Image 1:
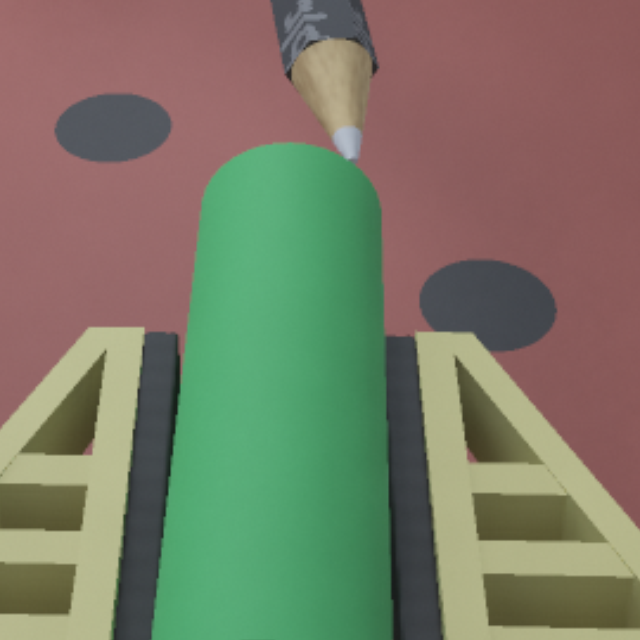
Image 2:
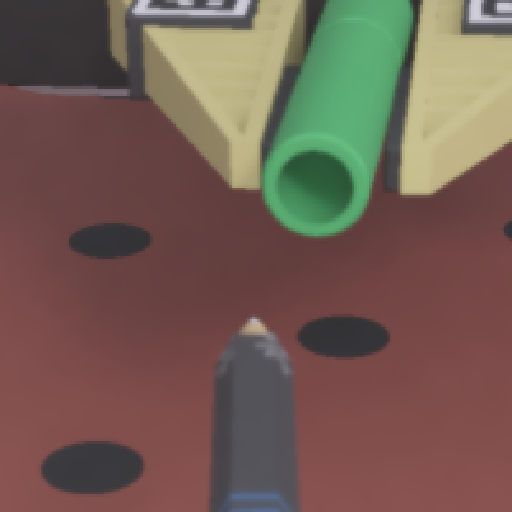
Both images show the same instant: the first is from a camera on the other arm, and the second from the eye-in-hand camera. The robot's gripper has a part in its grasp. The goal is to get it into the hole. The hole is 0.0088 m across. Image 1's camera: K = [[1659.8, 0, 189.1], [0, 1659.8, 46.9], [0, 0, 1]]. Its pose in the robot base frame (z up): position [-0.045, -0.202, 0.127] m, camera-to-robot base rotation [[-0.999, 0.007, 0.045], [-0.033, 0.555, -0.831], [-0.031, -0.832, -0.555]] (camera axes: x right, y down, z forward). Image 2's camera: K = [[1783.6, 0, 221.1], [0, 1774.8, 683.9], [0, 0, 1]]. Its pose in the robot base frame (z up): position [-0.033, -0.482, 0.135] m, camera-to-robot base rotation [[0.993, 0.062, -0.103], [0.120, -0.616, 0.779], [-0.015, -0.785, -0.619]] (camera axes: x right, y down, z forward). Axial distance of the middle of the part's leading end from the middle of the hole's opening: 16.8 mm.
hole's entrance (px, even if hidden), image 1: [291, 211]
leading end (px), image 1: [352, 161]
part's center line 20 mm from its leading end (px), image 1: [318, 10]
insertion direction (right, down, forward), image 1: [-0.08, 0.55, -0.83]
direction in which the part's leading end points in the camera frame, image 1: [0.08, 0.61, -0.79]
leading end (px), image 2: [253, 322]
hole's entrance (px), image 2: [315, 187]
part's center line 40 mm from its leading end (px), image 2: [254, 493]
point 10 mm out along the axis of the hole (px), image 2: [303, 224]
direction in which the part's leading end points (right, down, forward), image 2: [0.01, -0.56, 0.83]
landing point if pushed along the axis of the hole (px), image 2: [275, 255]
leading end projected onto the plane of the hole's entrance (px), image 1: [353, 306]

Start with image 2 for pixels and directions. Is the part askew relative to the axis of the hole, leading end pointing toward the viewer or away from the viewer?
away

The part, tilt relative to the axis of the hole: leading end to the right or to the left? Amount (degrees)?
left, 7°

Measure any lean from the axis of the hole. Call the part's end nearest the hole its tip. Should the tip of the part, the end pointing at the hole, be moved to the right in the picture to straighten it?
Yes

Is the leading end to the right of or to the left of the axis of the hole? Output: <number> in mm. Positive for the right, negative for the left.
-1.8

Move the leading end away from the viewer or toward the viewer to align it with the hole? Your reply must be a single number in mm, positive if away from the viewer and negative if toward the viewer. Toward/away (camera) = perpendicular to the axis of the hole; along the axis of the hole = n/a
-9.4
